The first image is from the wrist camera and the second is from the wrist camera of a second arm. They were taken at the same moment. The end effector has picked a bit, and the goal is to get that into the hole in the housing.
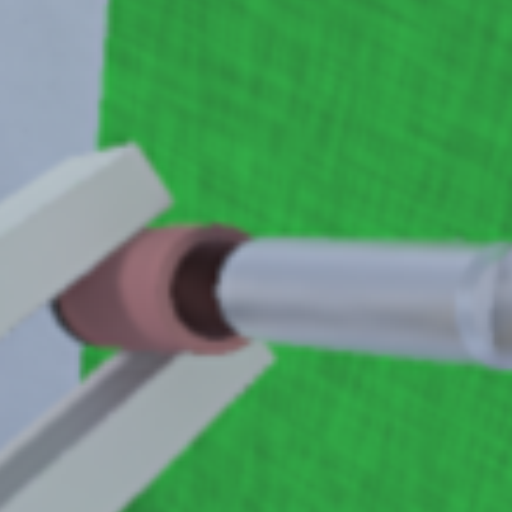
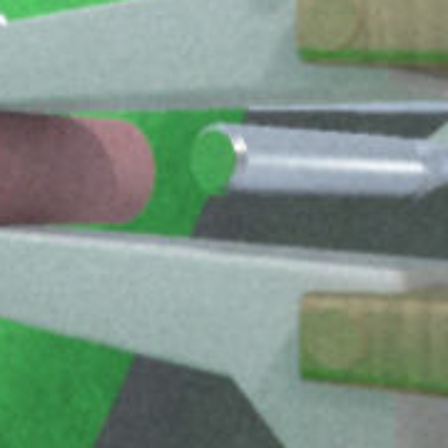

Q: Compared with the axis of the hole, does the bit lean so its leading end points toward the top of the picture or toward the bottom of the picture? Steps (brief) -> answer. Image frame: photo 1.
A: Leading end at (262, 288)
30 mm back along its center line: (416, 299)
If it were straight, that would be at (424, 290)
The difference has a component of 9.2 px toward the bottom of the picture
At about 11.51 px/mm, that's 9.2 / 11.51 = 0.8 mm
Its rear end leans asin(0.8 / 30) = 2° that way, so its leading end points toward the top of the picture
=> Up
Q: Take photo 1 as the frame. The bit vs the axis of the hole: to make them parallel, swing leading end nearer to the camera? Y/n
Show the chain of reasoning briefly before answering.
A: Leading end at (262, 288)
30 mm back along its center line: (416, 299)
If it were straight, that would be at (424, 290)
The difference has a component of 8.1 px nearer to the camera
At about 9.72 px/mm, that's 8.1 / 9.72 = 0.8 mm
Its rear end leans asin(0.8 / 30) = 2° that way, so its leading end points further from the camera
=> Yes
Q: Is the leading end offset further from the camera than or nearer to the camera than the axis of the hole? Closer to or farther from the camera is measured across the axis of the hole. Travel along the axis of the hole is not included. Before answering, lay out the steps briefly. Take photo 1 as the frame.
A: Photo 1: leading end at (262, 288), hole at (217, 289)
Photo 2: leading end at (213, 158), hole at (114, 171)
Let g be the gap along the axis, d the offset away from photo 1's camera, and s the offset downward in photo 1
s ≈ -0.1 mm
In photo 1 it looks 4.4 mm out along the axis: 0.44 g + 0.9 d = 4.4
In photo 2 it looks 14.0 mm out along the axis: 0.7 g - 0.57 d + 0.43 s = 14.0
Solving: g = 17.2 mm, d = -3.5 mm
=> Nearer
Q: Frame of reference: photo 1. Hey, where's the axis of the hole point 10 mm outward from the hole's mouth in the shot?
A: (261, 289)
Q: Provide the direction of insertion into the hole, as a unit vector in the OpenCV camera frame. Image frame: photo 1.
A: [-0.65, 0.05, 0.76]
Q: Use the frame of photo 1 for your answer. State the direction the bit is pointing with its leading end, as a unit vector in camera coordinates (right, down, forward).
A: [-0.63, 0.03, 0.77]
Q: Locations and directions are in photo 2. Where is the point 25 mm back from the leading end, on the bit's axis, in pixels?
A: (321, 164)
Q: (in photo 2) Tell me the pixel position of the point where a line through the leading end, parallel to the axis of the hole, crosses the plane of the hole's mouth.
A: (129, 155)
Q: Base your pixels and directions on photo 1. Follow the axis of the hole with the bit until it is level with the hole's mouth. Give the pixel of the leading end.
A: (187, 288)
